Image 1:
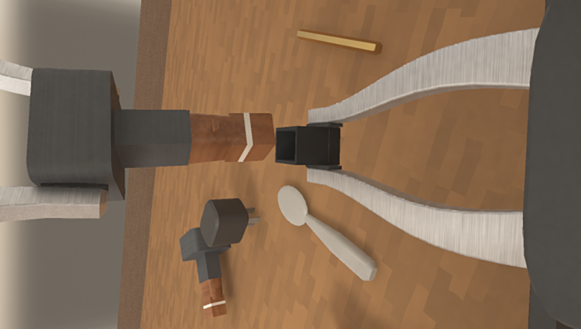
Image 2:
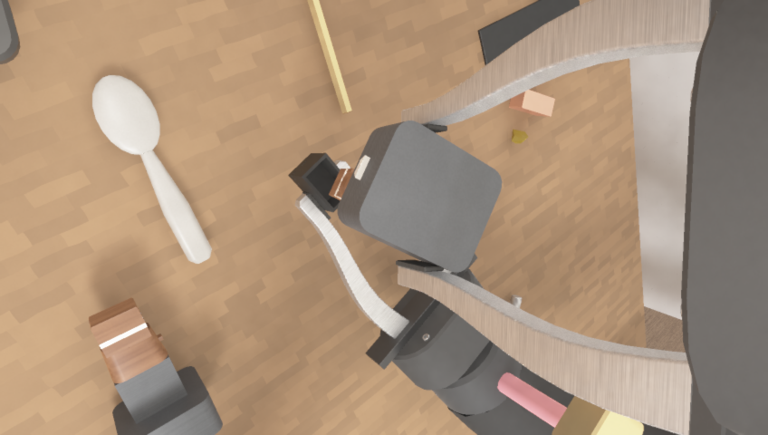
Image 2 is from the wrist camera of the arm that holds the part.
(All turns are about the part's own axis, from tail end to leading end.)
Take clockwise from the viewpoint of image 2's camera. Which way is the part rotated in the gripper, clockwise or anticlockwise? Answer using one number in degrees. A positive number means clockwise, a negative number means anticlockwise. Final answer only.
24.0
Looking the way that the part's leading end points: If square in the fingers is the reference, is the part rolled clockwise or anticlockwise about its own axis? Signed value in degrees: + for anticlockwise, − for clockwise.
-24.0
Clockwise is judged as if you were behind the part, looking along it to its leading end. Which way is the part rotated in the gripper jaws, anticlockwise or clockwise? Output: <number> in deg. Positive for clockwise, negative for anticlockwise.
24.0
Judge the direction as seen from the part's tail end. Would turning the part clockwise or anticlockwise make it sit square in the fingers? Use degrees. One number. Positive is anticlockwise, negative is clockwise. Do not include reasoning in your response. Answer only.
24.0
